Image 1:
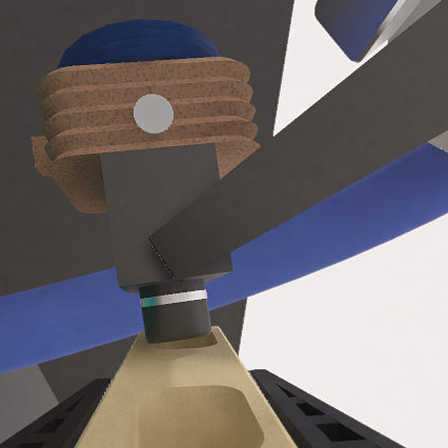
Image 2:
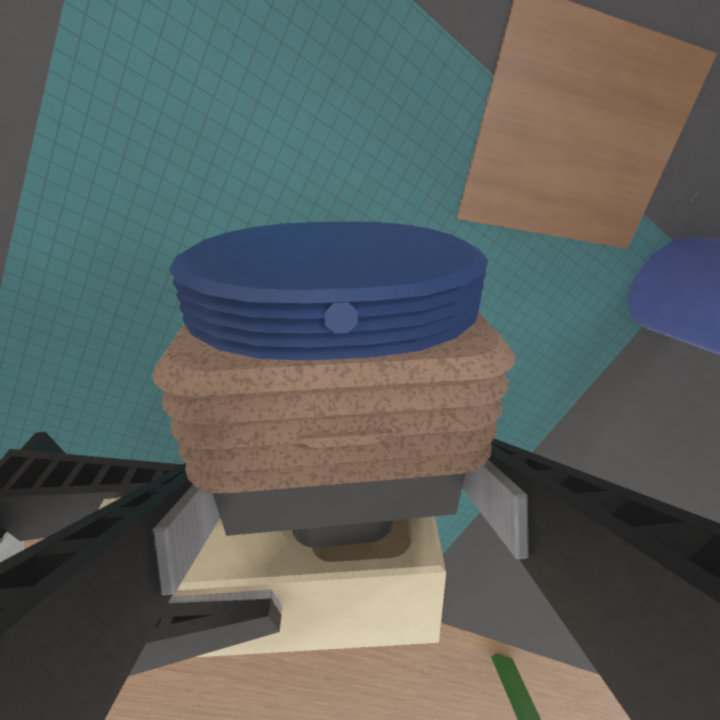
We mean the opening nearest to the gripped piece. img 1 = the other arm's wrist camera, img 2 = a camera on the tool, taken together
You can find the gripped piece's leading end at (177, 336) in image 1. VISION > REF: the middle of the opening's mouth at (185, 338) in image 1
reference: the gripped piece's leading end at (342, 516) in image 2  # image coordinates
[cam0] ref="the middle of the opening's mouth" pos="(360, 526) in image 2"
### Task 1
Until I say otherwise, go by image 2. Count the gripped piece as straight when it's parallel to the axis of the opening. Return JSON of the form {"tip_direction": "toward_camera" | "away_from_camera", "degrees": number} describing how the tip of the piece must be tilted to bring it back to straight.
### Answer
{"tip_direction": "away_from_camera", "degrees": 4}

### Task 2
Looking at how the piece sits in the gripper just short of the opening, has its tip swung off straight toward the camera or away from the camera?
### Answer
Its tip has swung 4° toward the camera.

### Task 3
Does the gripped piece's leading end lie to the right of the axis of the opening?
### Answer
No

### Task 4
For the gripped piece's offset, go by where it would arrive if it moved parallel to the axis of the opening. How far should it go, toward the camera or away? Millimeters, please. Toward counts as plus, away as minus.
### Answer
+3.4 mm

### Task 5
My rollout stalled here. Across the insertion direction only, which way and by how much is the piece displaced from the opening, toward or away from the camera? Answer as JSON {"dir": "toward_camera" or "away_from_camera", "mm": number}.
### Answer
{"dir": "away_from_camera", "mm": 3.4}

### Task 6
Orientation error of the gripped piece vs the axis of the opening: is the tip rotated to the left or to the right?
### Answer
Left

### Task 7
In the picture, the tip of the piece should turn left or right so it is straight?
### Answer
right

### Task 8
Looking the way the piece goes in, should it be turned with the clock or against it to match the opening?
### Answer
With it

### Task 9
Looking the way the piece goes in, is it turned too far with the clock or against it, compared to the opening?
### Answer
Against it

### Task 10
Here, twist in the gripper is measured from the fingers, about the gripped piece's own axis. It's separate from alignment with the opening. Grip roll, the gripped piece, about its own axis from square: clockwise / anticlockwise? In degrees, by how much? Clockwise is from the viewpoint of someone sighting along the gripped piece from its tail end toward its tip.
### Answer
1° anticlockwise
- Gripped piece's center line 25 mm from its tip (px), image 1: (166, 258)
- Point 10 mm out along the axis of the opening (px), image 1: (183, 308)
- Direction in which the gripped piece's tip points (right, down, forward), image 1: [0.14, 0.99, -0.01]
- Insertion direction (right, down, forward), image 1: [0.05, 1.00, 0.08]
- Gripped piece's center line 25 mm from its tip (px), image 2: (340, 458)
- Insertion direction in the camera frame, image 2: [0.09, 0.80, 0.60]
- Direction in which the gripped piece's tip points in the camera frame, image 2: [0.00, 0.85, 0.52]
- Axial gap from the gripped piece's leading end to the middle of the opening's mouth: 2.0 mm
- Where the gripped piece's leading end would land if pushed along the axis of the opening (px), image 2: (343, 519)
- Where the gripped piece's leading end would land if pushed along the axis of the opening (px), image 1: (177, 342)
